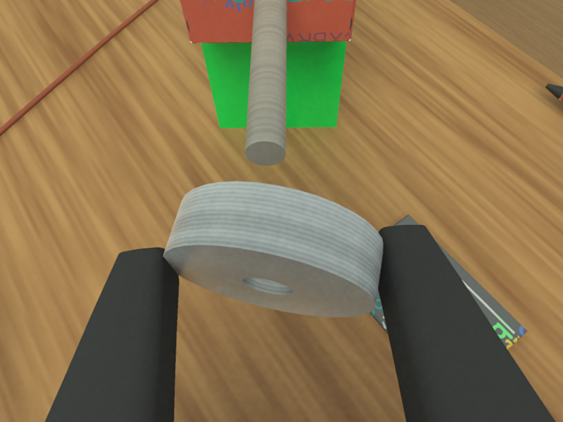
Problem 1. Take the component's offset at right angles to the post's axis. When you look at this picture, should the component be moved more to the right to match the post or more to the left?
left
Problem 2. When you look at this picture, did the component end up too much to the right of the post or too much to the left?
right
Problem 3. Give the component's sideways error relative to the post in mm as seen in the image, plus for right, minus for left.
+3 mm
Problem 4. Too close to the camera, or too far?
Too close.
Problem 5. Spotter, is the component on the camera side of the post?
Yes
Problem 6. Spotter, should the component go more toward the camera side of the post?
No
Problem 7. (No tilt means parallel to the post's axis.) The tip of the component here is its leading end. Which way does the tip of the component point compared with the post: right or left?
Right
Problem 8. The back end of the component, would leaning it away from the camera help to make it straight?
No
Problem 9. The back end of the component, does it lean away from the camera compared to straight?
Yes
